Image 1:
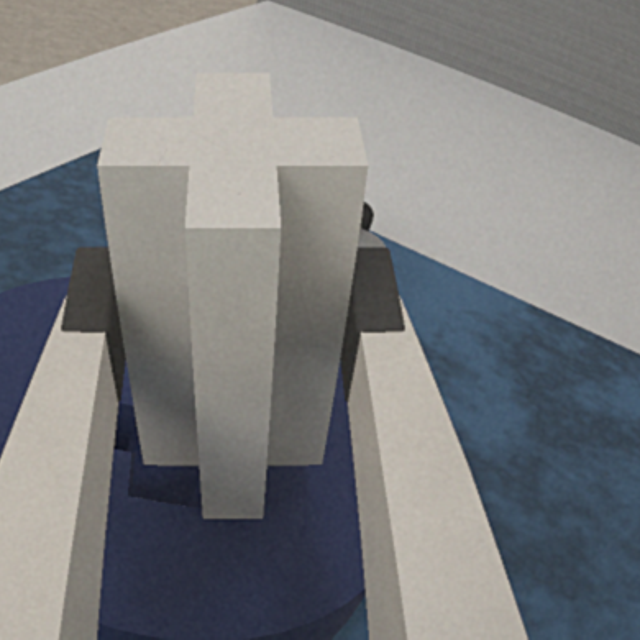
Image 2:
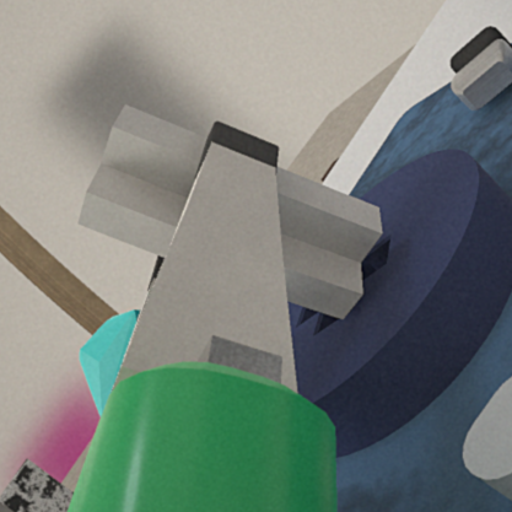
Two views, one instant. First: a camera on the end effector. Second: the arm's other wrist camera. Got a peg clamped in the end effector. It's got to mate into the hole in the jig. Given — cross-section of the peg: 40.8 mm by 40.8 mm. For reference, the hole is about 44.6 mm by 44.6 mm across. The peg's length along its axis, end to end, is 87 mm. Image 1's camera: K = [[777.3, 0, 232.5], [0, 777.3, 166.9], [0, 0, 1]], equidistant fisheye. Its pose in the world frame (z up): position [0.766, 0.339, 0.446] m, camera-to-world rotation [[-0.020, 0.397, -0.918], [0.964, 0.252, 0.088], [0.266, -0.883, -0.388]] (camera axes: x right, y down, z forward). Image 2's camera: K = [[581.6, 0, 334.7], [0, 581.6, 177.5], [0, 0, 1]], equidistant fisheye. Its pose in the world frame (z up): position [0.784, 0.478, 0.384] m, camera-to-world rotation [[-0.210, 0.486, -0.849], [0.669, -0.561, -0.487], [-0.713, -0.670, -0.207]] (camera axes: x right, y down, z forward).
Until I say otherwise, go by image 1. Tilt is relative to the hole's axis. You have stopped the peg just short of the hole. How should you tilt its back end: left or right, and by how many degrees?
Right, 12°
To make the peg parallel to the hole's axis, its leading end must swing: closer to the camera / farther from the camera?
Closer
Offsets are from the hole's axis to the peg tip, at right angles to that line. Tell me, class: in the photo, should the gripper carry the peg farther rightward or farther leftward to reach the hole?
It should carry it farther leftward.
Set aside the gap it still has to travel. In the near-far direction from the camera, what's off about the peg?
It's too near the camera.
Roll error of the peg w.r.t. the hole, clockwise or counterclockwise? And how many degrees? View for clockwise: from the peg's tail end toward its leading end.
0°
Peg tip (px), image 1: (233, 442)
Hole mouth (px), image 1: (171, 432)
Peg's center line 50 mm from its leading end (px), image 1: (233, 299)
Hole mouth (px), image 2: (342, 282)
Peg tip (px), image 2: (350, 262)
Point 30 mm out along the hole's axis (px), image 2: (281, 228)
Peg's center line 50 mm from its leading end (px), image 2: (210, 209)
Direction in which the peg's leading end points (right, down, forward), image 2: [0.89, 0.36, 0.28]
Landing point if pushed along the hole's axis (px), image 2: (365, 275)
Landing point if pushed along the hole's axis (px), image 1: (224, 463)
